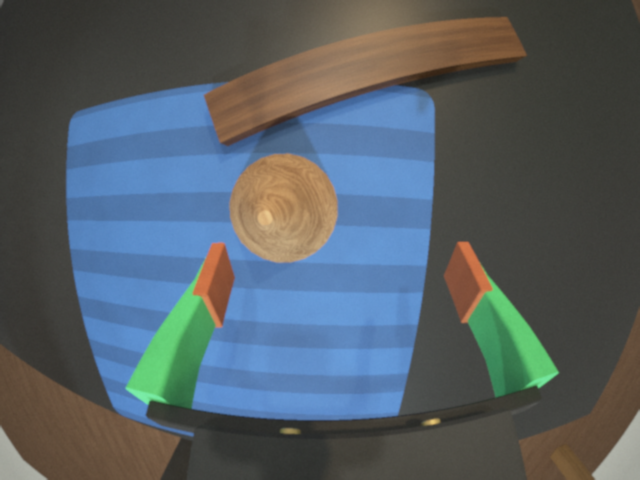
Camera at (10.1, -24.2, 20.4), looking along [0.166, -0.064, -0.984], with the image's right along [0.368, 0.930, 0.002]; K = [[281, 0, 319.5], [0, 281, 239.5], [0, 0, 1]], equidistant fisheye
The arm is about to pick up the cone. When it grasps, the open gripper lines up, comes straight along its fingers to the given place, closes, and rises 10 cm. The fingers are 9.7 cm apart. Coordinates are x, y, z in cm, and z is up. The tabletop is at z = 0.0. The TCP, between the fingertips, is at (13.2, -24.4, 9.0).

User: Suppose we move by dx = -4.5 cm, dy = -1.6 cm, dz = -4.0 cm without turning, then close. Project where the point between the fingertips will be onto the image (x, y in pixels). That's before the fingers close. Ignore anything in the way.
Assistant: (280, 179)

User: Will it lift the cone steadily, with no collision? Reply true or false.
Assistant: false

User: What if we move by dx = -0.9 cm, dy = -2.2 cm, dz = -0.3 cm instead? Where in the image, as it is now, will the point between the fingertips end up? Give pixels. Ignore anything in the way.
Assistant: (287, 258)

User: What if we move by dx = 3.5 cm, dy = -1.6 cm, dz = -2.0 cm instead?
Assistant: (334, 322)

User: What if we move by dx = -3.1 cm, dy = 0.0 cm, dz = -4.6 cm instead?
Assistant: (317, 191)

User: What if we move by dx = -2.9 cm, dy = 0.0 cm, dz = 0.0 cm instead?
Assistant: (319, 196)
